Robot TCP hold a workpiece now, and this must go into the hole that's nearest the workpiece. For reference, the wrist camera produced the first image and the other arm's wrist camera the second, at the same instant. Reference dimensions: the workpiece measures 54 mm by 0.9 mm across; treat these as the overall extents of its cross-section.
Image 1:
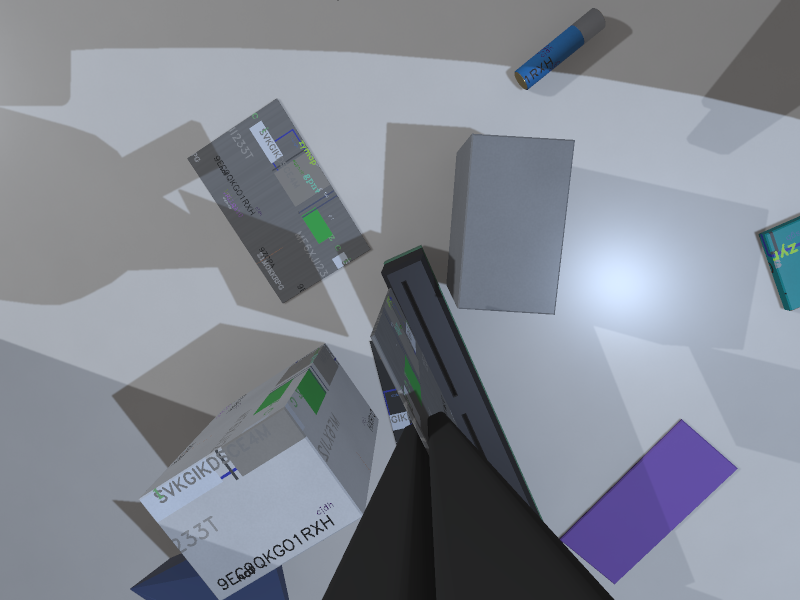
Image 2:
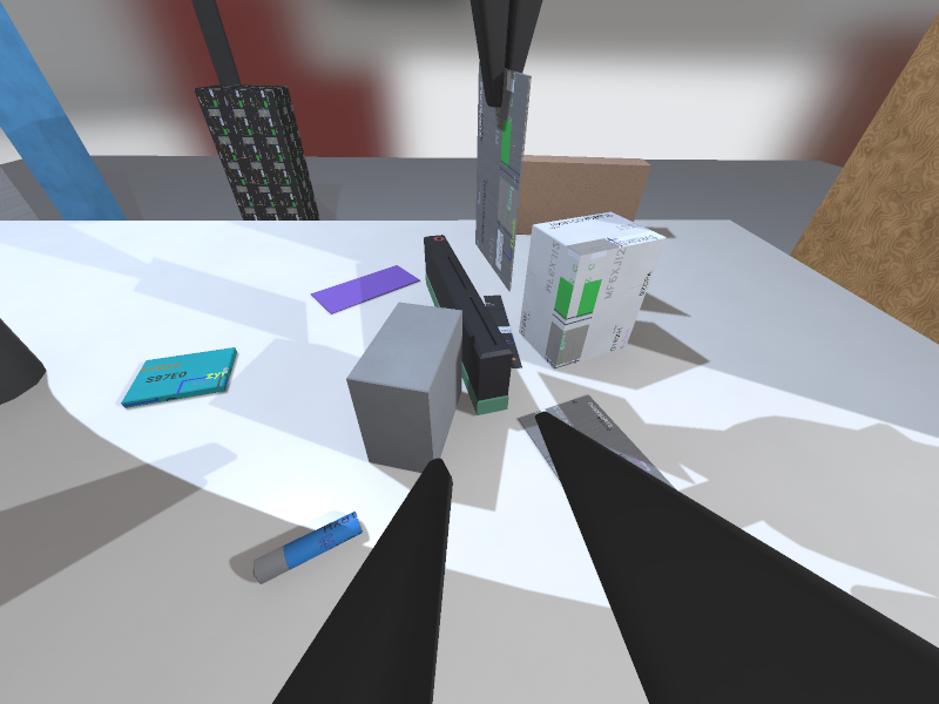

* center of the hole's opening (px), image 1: [430, 340]
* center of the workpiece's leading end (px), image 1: [423, 357]
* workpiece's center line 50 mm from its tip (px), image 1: [428, 402]
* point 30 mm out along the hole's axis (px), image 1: [433, 360]
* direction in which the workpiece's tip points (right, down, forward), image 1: [0.02, -0.12, 0.99]
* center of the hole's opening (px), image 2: [482, 318]
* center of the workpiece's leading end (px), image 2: [491, 265]
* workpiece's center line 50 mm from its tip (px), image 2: [496, 167]
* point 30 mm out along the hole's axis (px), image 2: [484, 274]
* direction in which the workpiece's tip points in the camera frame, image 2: [-0.01, 0.74, 0.68]
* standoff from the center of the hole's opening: 37.7 mm
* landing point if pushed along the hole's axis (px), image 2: [487, 322]
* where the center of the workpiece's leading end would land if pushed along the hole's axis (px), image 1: [420, 332]
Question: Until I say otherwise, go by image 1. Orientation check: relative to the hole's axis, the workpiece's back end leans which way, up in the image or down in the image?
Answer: up
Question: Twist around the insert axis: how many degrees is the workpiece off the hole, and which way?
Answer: 2°, counterclockwise
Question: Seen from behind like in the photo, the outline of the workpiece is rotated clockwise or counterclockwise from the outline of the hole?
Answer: counterclockwise
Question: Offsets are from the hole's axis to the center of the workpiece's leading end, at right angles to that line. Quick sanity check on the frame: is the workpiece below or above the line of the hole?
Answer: Above
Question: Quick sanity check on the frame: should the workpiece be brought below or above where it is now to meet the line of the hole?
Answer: Below
